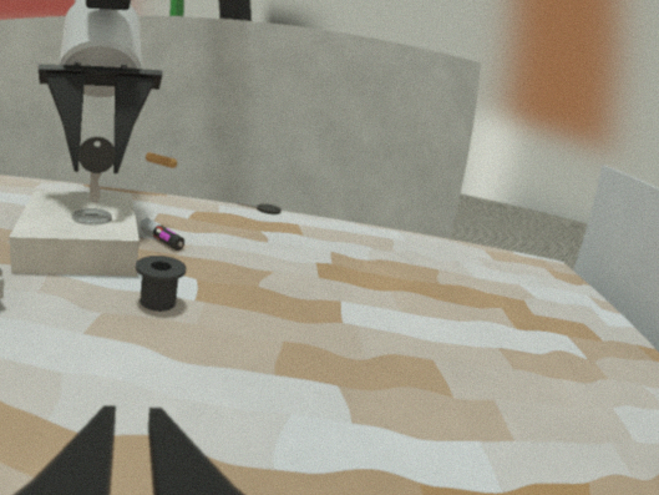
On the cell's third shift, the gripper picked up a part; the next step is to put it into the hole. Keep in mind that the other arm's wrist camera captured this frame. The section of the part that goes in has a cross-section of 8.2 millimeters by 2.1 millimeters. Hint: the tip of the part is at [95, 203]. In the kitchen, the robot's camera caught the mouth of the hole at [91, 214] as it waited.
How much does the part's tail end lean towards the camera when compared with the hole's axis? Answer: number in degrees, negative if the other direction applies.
0.0

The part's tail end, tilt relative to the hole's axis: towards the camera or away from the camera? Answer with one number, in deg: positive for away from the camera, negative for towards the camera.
0.0

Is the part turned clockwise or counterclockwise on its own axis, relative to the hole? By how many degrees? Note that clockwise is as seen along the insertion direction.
Can't tell exactly from this view: probably between 6.0° clockwise and 41.0° counterclockwise. I'd look again from closer, or from another side.
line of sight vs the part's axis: 72.5°
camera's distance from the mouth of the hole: 30.3 cm
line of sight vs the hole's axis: 71.1°
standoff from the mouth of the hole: 7.8 mm
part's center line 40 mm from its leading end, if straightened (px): [97, 143]
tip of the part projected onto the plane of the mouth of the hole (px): [95, 214]
